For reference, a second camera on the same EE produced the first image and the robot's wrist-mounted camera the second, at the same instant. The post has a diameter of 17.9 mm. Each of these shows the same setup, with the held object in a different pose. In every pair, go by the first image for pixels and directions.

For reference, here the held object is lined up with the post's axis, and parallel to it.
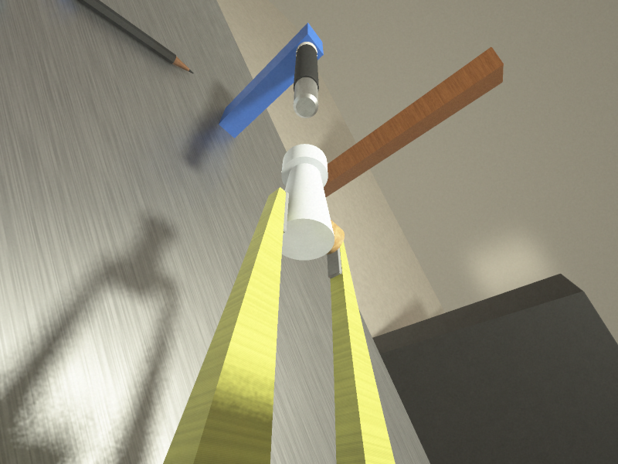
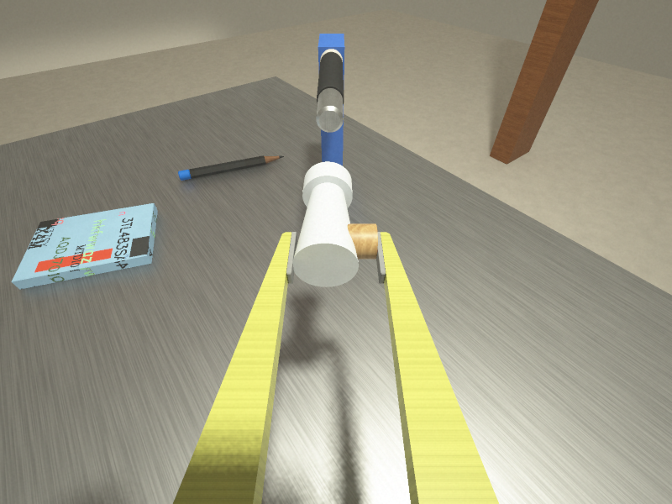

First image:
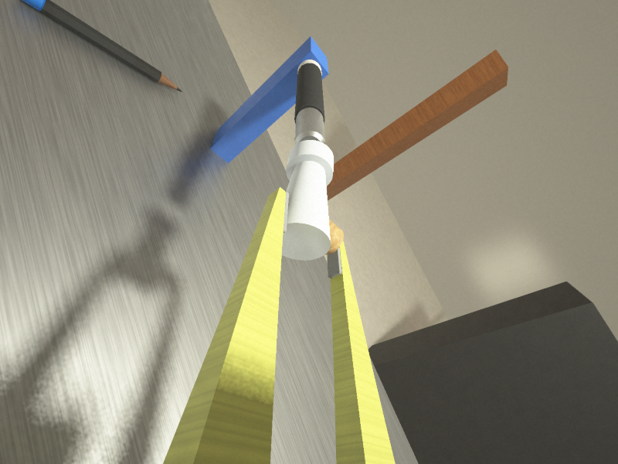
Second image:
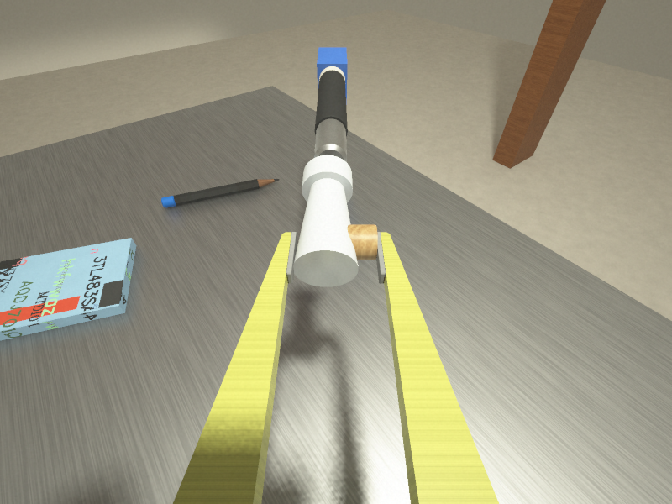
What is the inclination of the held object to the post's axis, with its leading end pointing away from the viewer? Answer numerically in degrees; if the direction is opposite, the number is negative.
-4

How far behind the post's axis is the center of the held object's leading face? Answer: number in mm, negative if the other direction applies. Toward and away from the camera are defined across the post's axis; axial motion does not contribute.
-2

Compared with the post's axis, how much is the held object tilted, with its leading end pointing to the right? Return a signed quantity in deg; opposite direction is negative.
5

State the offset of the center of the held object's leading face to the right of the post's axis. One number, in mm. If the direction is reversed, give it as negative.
1
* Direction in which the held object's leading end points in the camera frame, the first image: [0.09, -0.77, 0.63]
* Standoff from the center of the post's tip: 16 mm

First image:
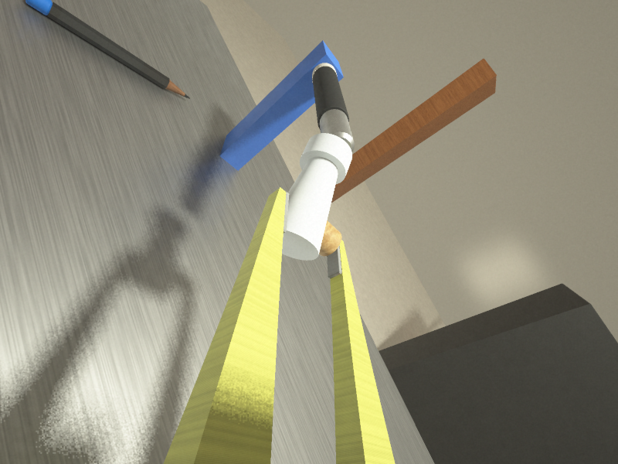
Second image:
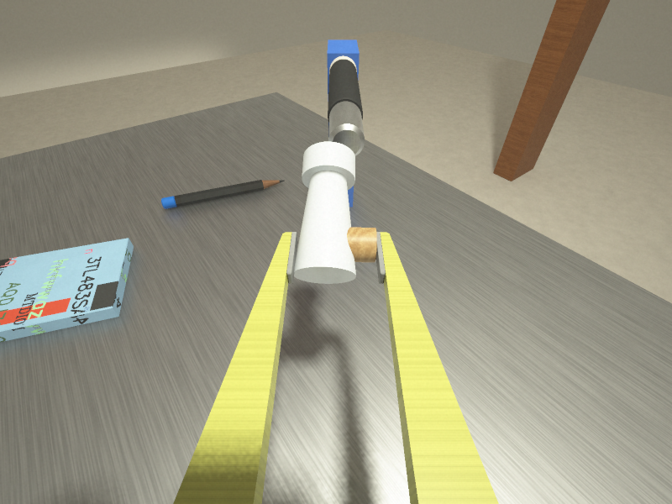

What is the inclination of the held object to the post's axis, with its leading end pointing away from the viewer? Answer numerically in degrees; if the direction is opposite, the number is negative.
-12

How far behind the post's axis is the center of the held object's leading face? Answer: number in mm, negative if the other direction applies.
-7

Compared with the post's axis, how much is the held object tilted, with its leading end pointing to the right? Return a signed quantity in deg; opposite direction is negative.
24

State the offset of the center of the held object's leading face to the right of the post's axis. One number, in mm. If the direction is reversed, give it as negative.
-5
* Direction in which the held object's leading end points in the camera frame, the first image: [0.33, -0.83, 0.45]
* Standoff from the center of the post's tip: 12 mm

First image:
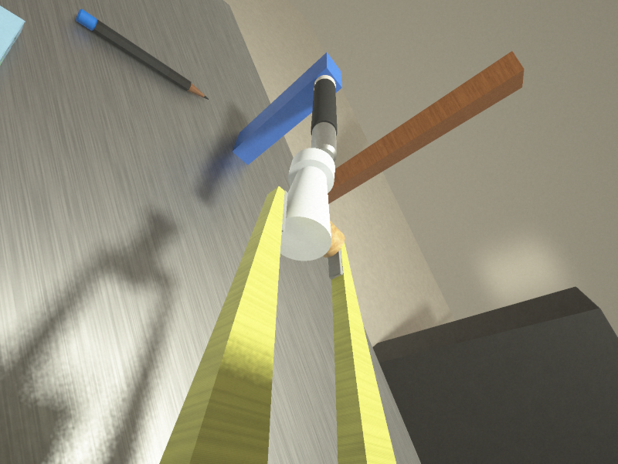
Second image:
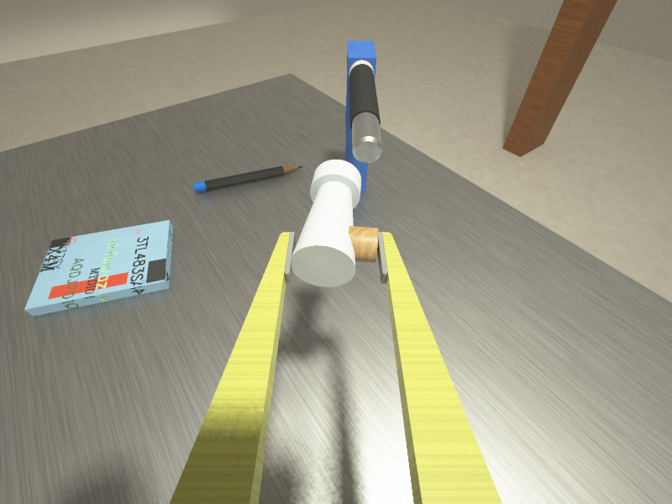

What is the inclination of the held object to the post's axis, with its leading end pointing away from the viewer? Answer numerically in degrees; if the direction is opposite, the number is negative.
3

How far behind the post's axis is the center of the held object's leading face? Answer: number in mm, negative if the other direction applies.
-18

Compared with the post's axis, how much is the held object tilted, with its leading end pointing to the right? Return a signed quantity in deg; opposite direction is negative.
3

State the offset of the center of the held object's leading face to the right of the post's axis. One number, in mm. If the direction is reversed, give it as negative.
-6
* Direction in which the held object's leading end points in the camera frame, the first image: [0.10, -0.68, 0.72]
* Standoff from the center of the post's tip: 38 mm

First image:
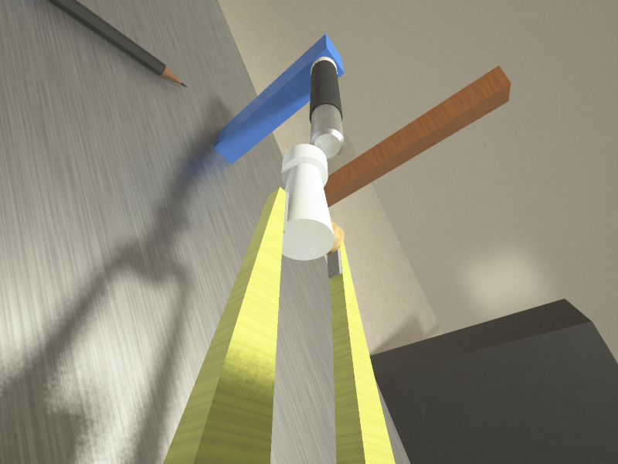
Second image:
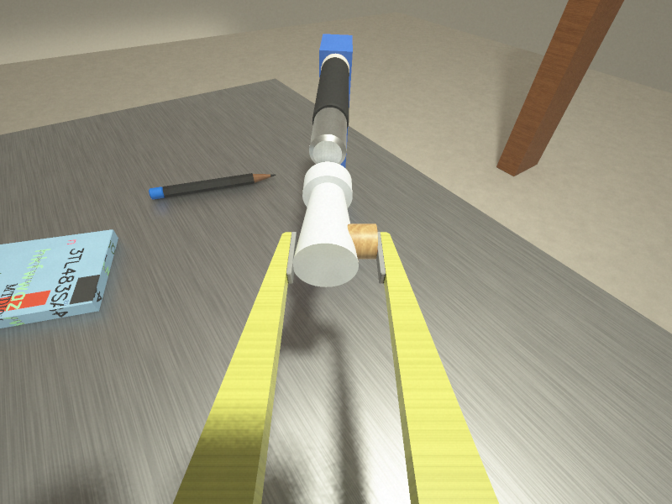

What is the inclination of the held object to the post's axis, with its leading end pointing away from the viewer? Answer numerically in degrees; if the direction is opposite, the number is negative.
-1

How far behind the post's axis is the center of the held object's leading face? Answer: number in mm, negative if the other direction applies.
10

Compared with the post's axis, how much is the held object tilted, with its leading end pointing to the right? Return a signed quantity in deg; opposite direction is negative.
-1

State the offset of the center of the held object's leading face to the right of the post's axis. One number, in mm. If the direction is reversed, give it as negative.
-12
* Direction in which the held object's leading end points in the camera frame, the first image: [0.00, -0.72, 0.69]
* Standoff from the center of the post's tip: 1 mm
